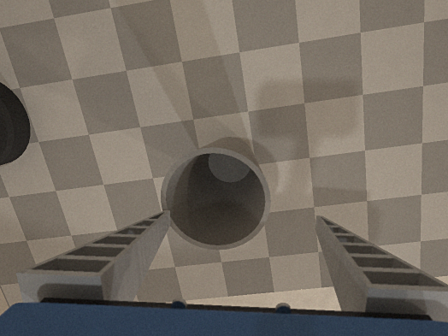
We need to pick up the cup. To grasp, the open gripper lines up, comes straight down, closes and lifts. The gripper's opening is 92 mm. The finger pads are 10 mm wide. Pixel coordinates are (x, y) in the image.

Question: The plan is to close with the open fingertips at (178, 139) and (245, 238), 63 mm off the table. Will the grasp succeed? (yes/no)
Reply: yes
